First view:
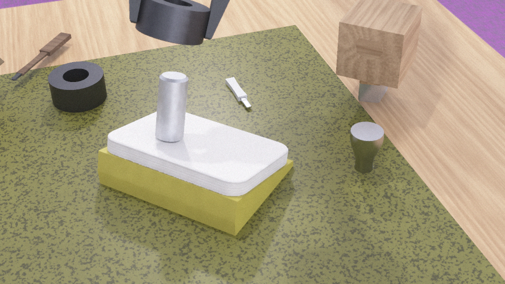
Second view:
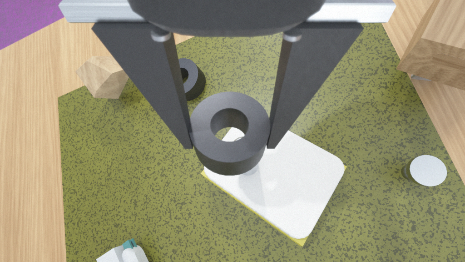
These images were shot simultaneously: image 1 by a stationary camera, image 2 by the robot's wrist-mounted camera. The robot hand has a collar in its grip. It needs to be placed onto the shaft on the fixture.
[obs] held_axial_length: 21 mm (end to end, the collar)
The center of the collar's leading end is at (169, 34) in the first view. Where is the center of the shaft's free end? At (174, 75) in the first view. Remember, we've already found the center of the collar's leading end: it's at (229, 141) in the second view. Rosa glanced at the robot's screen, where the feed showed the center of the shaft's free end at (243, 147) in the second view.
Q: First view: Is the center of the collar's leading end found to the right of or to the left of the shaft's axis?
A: left
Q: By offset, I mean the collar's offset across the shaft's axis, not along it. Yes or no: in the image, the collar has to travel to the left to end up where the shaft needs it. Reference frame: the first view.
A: No
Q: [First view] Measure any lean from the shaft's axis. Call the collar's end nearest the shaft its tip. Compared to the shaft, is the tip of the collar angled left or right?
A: Left.
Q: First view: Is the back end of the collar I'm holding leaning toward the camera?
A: No.
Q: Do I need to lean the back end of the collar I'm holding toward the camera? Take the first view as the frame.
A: Yes.
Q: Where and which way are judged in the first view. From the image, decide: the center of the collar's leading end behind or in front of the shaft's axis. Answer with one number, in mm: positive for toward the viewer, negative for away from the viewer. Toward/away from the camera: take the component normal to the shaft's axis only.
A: 7.5
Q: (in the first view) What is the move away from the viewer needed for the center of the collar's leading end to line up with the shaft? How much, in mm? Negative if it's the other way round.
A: 7.5
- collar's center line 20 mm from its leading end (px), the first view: (176, 3)
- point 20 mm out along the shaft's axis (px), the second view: (240, 136)
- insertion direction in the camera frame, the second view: [0.14, 0.41, 0.90]
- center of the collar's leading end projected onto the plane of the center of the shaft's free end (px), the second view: (235, 157)
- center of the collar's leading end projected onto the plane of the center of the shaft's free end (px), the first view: (165, 78)
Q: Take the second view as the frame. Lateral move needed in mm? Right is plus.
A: 7.1 mm
